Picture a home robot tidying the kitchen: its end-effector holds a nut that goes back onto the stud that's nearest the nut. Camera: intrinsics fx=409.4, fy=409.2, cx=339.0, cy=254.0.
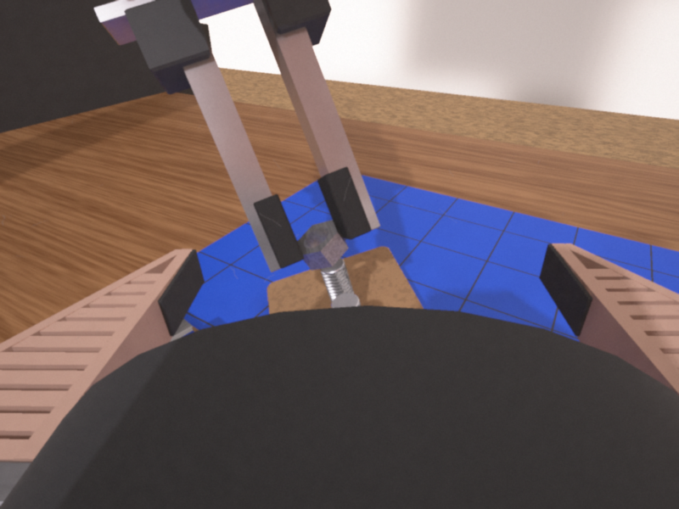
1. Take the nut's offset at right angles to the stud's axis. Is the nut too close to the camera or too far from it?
Too far
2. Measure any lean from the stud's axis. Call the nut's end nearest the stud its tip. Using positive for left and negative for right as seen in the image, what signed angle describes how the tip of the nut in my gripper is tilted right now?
-16°
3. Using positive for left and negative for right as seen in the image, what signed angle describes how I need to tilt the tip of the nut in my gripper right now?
16°
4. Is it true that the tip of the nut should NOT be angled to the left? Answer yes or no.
no
